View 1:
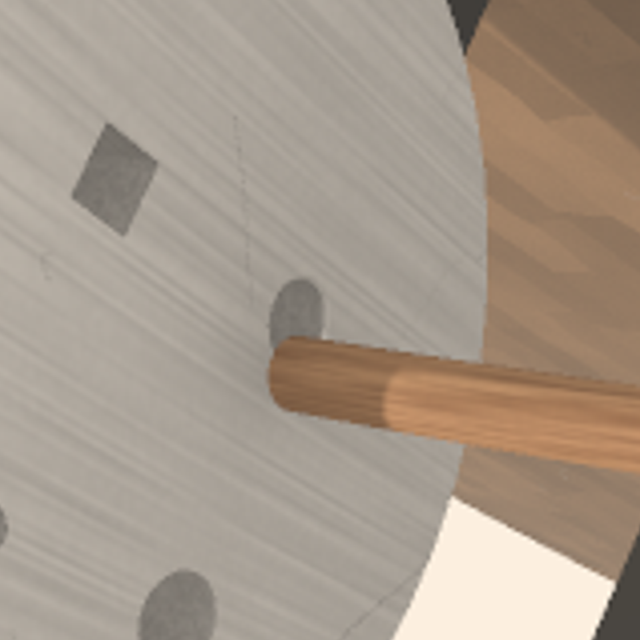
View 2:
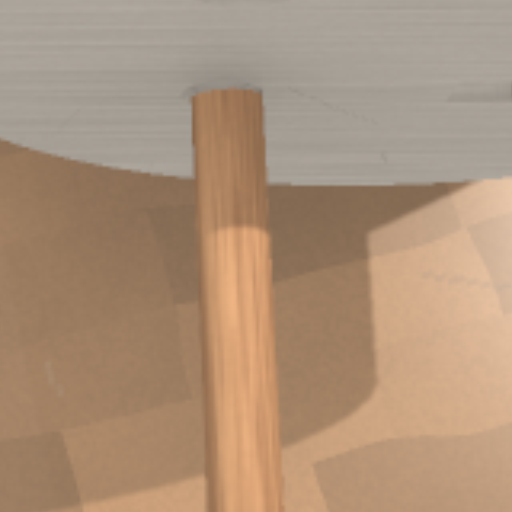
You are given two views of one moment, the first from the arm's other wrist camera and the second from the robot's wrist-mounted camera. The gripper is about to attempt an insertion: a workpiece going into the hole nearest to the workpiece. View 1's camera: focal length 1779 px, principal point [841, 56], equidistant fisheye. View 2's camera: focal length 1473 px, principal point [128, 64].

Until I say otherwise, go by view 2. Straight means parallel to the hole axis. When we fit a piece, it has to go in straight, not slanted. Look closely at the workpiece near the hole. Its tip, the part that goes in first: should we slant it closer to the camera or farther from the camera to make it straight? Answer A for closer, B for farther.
B
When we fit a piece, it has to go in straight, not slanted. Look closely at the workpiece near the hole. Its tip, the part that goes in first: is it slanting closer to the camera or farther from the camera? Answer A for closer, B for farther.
A
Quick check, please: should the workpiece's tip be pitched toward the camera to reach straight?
No
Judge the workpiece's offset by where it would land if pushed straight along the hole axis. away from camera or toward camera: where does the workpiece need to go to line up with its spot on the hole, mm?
away from camera, 3.8 mm
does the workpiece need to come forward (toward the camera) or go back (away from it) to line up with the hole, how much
back, 3.8 mm
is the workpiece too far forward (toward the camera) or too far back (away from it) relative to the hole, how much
too far forward, 3.8 mm
